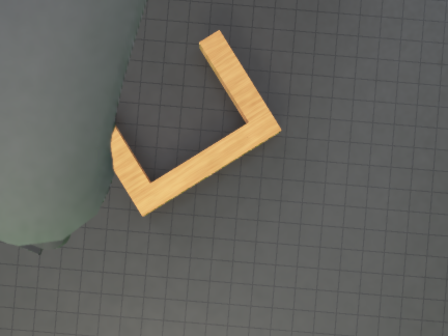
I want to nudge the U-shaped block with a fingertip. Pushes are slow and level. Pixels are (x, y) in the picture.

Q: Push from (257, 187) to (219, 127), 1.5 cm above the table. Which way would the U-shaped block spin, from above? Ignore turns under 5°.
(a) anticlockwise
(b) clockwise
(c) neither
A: a
